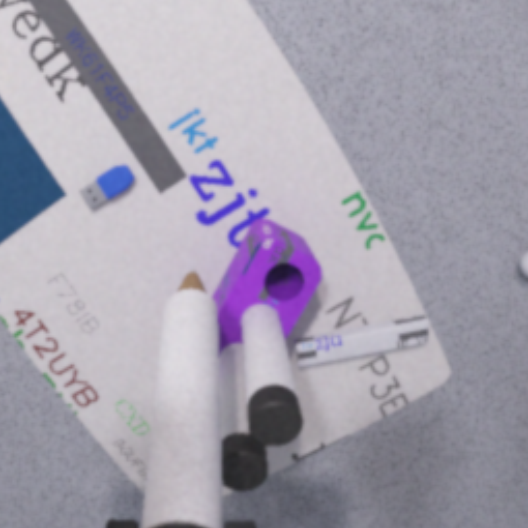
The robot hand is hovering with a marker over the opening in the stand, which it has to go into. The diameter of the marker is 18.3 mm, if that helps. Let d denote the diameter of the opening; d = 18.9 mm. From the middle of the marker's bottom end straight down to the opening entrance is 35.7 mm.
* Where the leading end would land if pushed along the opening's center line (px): (197, 245)
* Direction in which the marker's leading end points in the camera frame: [0.02, -0.54, 0.84]
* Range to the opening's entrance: 24.8 cm
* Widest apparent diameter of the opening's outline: 40 px
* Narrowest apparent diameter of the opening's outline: 38 px
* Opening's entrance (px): (284, 282)
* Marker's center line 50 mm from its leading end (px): (189, 348)

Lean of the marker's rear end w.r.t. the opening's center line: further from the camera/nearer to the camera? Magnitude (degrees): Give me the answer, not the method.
Further, 14 degrees

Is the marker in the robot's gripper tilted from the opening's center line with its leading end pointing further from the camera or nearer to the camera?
Nearer
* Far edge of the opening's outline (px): (285, 301)
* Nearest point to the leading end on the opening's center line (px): (293, 310)
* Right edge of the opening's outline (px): (304, 280)
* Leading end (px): (192, 268)

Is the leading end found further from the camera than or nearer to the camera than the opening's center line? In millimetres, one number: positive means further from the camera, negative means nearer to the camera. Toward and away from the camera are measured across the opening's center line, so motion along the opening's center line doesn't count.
-22

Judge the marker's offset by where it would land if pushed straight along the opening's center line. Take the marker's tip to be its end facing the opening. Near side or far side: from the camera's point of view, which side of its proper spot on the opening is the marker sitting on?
Near side
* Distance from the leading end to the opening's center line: 44 mm
